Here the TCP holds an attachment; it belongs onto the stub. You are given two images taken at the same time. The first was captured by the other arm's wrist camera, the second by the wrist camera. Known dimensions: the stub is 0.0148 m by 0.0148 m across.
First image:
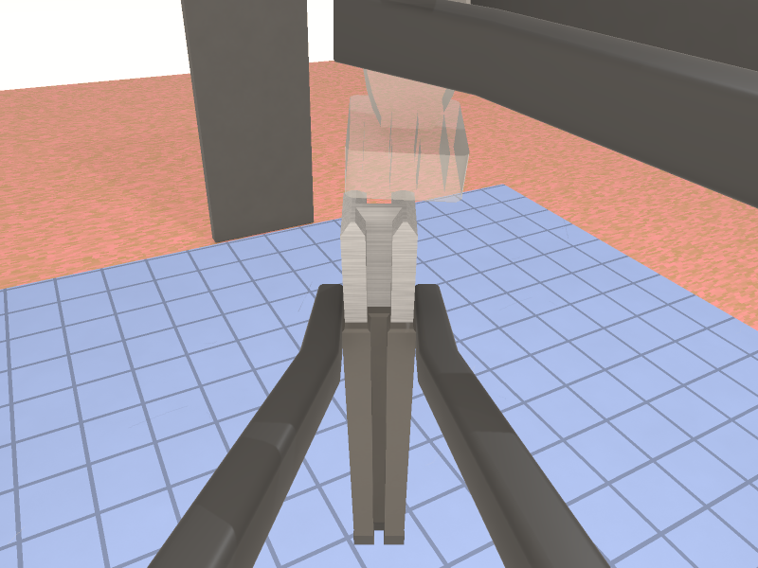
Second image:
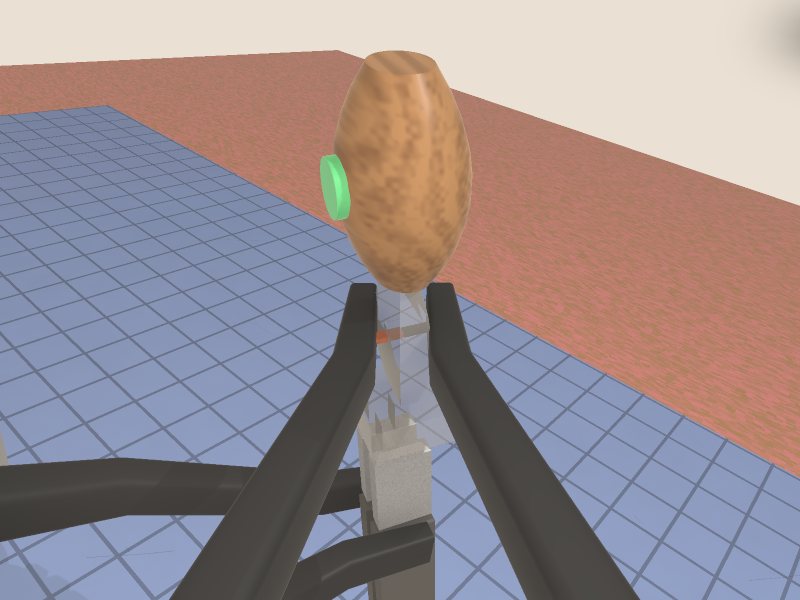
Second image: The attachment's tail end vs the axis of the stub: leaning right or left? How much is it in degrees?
Right, 1°

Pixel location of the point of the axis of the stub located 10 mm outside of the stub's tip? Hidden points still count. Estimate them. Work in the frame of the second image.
(391, 402)

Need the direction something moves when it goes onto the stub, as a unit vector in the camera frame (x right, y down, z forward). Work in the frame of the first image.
[0.00, 0.74, 0.68]

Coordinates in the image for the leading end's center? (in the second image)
(402, 420)

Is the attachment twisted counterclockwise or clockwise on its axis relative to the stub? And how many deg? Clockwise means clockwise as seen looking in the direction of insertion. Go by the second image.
0°

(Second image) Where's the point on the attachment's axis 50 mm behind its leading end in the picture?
(401, 238)

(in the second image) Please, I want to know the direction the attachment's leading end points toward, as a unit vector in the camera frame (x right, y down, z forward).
[0.01, 0.82, 0.58]

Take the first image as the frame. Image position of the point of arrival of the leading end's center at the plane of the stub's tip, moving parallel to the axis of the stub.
(401, 202)

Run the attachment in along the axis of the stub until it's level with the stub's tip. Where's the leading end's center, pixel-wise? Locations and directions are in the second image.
(403, 443)

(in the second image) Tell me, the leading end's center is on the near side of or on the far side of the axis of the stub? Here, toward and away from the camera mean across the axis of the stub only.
Near side

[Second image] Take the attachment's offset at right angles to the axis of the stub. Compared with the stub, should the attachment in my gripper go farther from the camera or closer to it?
It should go farther from the camera.

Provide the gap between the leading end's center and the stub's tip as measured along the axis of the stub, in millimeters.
8 mm

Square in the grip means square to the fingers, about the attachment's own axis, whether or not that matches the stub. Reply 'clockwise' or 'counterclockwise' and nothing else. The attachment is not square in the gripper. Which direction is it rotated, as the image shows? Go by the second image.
counterclockwise

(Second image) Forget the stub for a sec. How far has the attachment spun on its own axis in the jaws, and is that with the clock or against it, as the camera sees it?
20 degrees against the clock

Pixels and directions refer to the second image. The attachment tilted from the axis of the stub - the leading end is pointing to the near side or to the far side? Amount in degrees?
Far side, 3°

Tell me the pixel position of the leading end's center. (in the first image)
(402, 169)

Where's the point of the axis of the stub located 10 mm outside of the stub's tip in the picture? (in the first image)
(378, 161)

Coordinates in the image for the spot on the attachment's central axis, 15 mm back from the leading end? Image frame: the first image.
(408, 94)

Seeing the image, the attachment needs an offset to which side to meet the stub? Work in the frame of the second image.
The left

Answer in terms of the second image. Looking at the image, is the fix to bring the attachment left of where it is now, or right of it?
The fix is to bring it left.

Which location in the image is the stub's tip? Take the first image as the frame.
(378, 205)

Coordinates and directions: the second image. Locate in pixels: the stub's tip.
(392, 432)

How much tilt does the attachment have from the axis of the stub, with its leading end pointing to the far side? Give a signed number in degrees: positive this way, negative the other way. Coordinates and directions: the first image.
0
